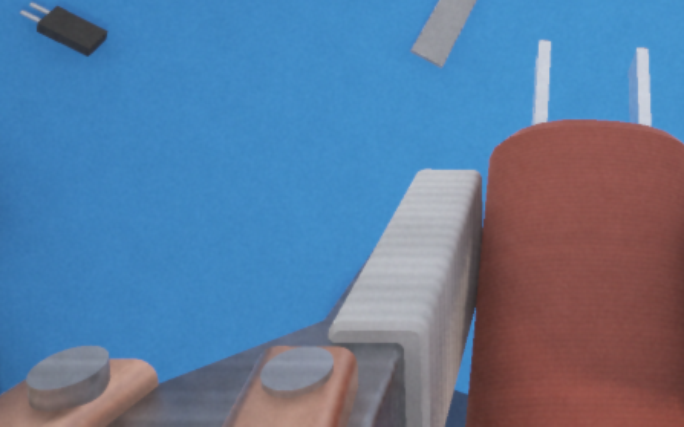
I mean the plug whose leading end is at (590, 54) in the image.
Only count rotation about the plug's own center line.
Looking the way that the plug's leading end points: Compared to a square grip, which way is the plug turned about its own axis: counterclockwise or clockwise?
Clockwise
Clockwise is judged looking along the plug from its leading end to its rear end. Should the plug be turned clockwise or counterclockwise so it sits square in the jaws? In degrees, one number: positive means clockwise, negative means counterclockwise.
8
